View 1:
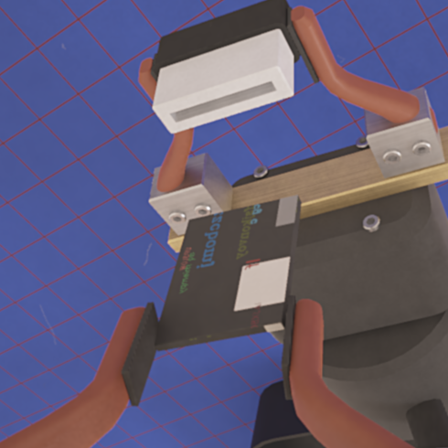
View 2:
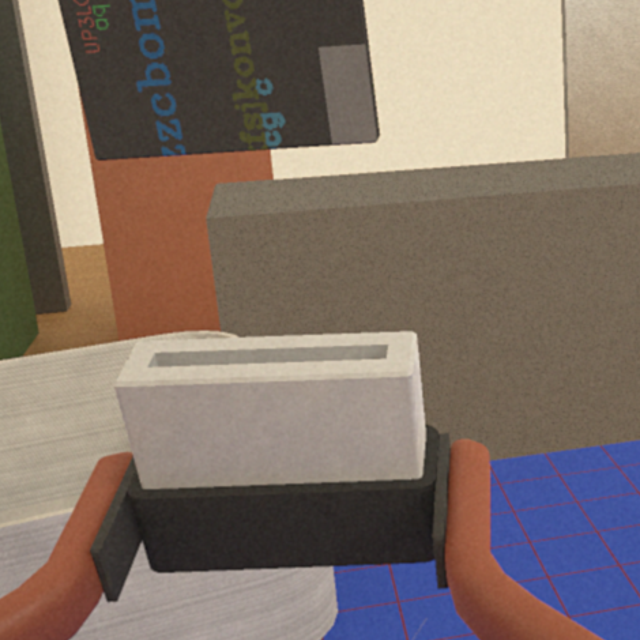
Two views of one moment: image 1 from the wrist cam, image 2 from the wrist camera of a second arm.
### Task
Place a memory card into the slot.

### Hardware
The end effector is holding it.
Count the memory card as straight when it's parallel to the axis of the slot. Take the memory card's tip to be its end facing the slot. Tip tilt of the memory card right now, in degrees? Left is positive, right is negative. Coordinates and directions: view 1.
-5.8°
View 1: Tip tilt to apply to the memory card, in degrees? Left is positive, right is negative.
+5.8°
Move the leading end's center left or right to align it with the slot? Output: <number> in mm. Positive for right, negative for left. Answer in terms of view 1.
-6.4
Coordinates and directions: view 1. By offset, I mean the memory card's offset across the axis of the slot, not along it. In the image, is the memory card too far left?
No
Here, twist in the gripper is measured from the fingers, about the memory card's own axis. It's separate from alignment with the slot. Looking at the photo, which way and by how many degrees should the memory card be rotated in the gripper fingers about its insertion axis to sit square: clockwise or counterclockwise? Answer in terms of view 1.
clockwise, 14.9°
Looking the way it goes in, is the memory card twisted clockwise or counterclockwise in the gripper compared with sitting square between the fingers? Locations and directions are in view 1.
It's twisted counterclockwise in the gripper.
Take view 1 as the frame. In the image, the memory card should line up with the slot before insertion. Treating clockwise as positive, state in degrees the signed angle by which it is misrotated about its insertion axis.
+1.6°
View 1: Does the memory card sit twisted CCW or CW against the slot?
It sits twisted 1.6° CW.
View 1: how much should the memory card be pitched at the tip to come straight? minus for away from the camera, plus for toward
+5.5°
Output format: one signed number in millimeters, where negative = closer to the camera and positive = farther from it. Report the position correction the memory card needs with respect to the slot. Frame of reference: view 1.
-5.5
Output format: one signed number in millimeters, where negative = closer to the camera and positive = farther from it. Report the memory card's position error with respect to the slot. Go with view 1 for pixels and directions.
5.5
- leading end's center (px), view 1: [244, 210]
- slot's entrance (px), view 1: [222, 102]
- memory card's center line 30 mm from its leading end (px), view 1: [219, 328]
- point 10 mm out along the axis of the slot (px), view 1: [219, 133]
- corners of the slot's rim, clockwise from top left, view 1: [169, 113], [271, 80], [277, 90], [175, 122]
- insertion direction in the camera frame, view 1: [-0.05, -0.76, 0.65]
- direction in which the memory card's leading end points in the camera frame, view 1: [0.04, -0.68, 0.73]
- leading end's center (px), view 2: [239, 149]
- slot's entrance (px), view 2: [269, 355]
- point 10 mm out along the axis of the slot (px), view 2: [254, 271]
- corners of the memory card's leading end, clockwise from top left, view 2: [96, 161], [105, 155], [380, 137], [377, 143]
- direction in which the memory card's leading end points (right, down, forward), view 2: [0.06, 0.91, 0.40]
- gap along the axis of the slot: 26.0 mm
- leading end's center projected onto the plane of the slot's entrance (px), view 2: [283, 398]
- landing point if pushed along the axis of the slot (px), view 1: [250, 124]
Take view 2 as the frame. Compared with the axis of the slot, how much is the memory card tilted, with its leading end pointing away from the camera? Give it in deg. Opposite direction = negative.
-8.0
